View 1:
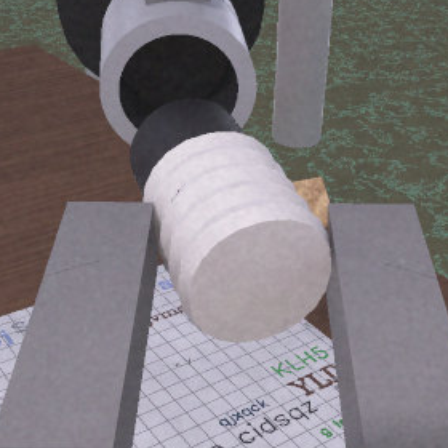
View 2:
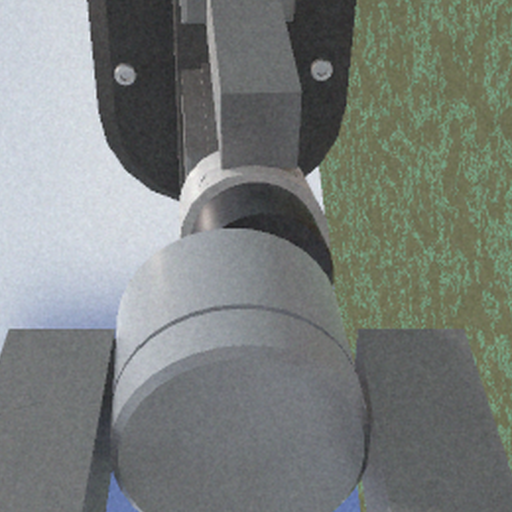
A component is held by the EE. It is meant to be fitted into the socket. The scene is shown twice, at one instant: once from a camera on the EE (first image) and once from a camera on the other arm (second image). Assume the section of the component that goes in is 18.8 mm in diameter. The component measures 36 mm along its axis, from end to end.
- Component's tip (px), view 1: [184, 148]
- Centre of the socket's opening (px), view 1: [179, 91]
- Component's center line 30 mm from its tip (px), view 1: [245, 255]
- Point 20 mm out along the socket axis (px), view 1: [187, 150]
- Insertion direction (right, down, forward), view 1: [-0.13, -0.59, 0.80]
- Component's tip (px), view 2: [263, 281]
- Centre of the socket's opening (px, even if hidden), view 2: [228, 327]
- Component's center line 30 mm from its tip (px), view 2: [247, 218]
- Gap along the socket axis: 11 mm
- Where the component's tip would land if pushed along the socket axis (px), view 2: [270, 326]
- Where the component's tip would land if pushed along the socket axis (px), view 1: [180, 118]
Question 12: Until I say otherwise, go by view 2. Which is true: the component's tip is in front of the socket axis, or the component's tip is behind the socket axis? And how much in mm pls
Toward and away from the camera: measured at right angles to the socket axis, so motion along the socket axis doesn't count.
Behind, 1 mm
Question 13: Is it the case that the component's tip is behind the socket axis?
Yes
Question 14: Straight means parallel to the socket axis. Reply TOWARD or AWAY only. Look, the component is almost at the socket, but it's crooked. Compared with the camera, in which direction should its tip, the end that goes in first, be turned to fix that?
AWAY
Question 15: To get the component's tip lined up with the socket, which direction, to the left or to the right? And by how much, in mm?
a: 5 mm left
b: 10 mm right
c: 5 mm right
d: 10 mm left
a
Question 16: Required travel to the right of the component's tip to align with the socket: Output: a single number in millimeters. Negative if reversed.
-5
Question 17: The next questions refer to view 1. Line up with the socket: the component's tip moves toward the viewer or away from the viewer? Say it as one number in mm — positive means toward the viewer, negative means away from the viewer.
5
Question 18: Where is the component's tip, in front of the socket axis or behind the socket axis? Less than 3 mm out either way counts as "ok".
Behind
